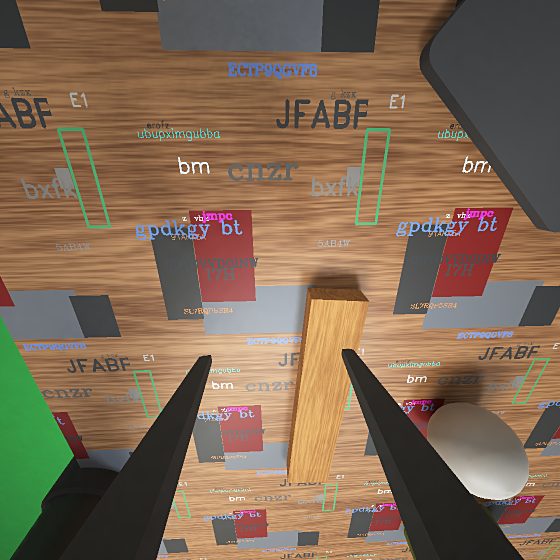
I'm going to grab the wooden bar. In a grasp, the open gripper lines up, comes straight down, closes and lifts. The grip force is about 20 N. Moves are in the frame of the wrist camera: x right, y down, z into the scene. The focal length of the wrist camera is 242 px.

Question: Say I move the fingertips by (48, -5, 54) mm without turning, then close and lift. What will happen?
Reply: It's held firmly, and lifts cleanly.
